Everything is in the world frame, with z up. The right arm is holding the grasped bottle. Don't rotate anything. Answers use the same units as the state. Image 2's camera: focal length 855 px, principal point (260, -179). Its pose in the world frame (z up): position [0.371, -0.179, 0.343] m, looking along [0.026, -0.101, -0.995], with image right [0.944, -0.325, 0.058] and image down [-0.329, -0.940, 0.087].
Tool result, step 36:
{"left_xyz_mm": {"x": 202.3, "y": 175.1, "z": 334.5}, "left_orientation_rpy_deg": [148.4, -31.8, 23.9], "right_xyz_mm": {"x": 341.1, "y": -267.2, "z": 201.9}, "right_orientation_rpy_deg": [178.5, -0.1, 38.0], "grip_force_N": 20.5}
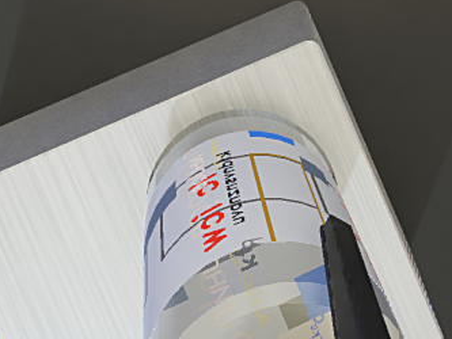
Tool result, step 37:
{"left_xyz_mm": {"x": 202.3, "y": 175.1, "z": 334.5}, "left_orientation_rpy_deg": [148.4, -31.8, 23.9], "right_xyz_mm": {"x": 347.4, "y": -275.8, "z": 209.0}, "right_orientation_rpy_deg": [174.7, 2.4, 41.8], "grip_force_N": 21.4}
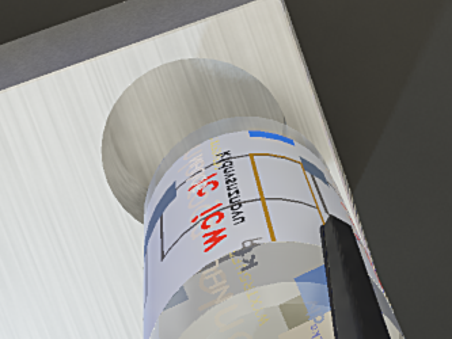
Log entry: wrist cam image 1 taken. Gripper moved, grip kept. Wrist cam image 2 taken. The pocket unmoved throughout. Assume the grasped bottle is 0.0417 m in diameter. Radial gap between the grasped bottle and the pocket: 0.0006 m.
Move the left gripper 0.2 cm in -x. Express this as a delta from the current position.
{"x": -2.0, "y": 0.0, "z": 0.0}
